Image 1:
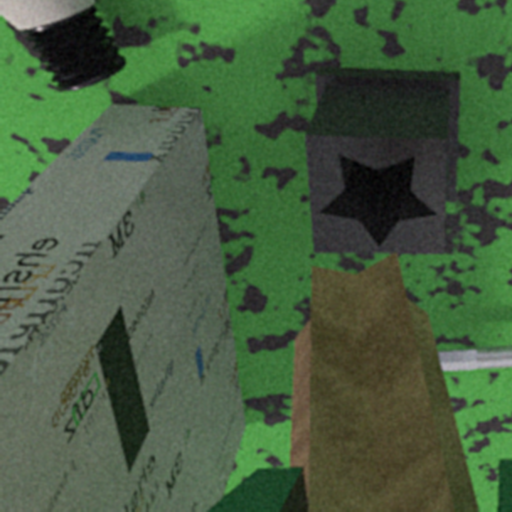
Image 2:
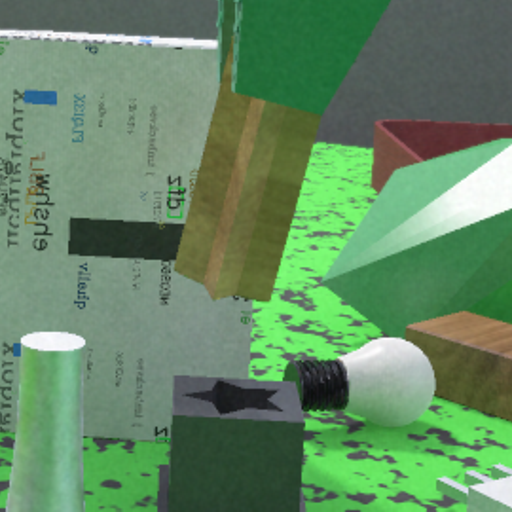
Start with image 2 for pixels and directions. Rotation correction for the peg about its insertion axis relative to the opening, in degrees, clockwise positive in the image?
+5
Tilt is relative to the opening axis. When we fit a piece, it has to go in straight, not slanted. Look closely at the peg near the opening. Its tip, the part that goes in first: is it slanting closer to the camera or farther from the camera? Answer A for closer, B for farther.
B
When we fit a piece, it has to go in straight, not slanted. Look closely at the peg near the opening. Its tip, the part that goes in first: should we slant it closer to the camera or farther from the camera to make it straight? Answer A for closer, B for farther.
A
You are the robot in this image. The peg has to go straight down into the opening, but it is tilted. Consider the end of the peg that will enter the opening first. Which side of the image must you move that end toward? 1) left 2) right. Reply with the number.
2
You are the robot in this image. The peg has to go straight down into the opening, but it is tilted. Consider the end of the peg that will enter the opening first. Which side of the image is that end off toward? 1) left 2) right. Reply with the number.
1
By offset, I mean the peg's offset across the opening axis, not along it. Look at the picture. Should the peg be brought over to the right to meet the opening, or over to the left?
right
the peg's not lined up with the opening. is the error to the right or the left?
to the left
